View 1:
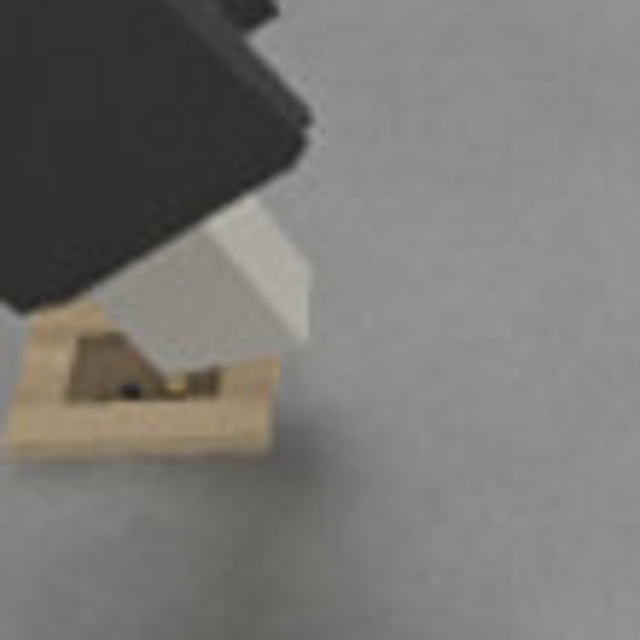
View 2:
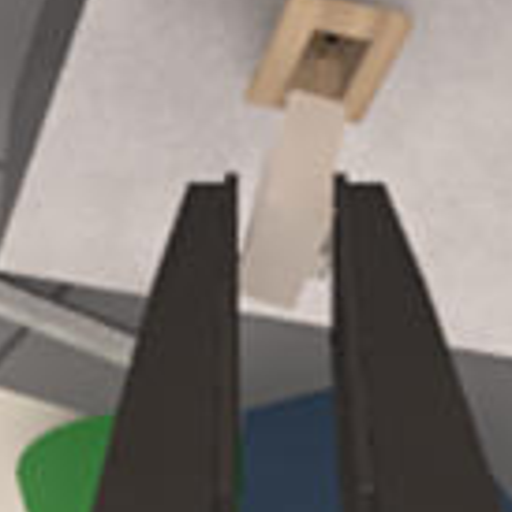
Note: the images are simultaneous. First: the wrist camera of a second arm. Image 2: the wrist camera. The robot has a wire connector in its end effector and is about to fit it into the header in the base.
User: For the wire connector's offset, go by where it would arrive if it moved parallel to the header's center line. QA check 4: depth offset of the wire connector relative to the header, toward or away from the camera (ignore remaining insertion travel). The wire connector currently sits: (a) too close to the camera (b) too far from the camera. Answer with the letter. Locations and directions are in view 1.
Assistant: a
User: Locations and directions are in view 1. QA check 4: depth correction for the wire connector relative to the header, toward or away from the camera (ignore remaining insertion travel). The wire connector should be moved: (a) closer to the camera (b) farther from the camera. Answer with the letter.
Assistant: b
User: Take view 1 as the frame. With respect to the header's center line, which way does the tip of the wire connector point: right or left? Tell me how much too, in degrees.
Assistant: 17 deg right
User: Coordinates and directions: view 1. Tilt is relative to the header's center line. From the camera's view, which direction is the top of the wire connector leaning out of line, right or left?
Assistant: Left
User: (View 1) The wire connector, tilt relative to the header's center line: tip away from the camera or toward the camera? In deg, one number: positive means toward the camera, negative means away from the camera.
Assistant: -8
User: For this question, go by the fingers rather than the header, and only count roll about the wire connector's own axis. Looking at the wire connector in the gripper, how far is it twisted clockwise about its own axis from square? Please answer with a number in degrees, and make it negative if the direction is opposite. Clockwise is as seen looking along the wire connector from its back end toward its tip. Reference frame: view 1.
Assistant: +18
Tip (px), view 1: (240, 325)
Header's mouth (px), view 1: (147, 366)
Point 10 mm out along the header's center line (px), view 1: (108, 230)
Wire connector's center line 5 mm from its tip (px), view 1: (198, 276)
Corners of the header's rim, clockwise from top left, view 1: (77, 334), (230, 328), (218, 398), (62, 404)
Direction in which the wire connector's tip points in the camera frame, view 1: [0.25, 0.51, 0.82]
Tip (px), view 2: (305, 131)
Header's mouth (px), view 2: (327, 65)
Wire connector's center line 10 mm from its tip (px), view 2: (291, 197)
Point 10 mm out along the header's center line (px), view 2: (330, 156)
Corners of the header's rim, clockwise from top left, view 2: (313, 28), (372, 40), (340, 101), (283, 89)
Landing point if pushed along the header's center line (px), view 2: (304, 105)
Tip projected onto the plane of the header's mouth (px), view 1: (250, 365)
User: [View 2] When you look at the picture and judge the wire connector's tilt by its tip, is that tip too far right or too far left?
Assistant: The tip is too far right.
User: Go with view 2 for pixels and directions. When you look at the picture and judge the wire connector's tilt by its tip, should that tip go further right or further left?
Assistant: The tip should go further left.
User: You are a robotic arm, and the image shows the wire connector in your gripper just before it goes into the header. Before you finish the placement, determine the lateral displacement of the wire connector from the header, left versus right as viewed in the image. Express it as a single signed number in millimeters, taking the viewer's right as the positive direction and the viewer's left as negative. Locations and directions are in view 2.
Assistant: -2 mm
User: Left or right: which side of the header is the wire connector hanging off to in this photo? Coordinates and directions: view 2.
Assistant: left
